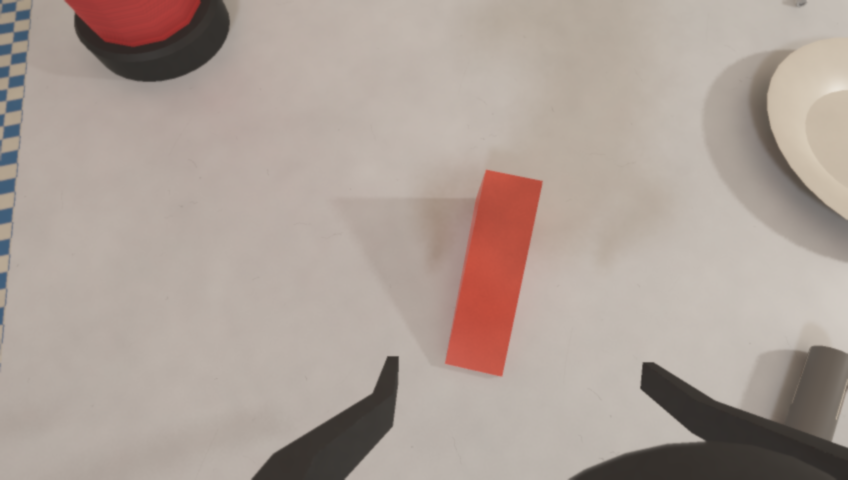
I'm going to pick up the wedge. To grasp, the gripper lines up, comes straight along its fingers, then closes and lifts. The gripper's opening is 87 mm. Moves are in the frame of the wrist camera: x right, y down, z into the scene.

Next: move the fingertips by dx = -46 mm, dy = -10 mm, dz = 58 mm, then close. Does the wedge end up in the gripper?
No

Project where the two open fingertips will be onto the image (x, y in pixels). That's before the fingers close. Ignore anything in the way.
[316, 310] and [486, 314]

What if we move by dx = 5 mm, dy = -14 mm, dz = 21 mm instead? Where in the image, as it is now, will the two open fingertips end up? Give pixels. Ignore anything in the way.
[415, 318] and [624, 323]

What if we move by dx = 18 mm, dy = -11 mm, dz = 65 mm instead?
[440, 306] and [603, 310]

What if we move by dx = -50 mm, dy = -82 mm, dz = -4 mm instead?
[255, 136] and [505, 143]
